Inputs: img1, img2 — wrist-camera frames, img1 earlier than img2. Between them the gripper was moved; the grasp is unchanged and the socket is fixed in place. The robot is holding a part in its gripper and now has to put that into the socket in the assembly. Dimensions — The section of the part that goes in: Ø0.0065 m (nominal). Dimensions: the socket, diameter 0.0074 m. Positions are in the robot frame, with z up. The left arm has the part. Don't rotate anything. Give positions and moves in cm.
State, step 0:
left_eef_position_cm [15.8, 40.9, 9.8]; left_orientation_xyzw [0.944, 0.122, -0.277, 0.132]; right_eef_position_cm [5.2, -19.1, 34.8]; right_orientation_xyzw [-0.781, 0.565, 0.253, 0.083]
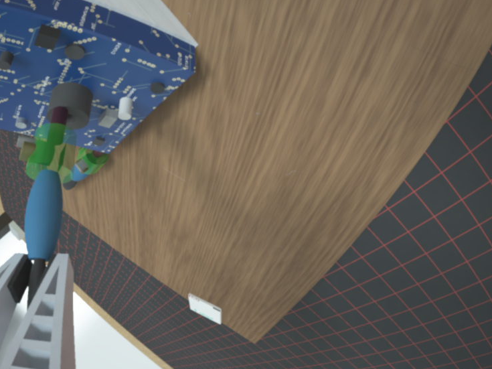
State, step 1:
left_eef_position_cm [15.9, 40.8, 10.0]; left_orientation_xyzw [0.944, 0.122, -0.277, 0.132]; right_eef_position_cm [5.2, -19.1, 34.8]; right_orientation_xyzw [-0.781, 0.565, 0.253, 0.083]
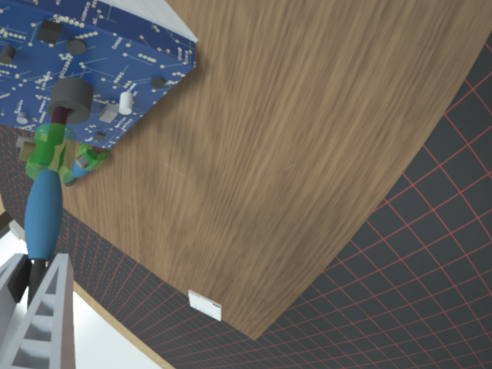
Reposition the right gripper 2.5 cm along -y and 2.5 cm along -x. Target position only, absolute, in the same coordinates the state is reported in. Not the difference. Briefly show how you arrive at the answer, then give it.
Now at [5.2, -19.1, 34.8]
Move by [-2.5, -2.5, 0.0]
x: 5.2 - 2.5 = 2.7
y: -19.1 - 2.5 = -21.6
z: 34.8 + 0.0 = 34.8
Answer: [2.7, -21.6, 34.8]
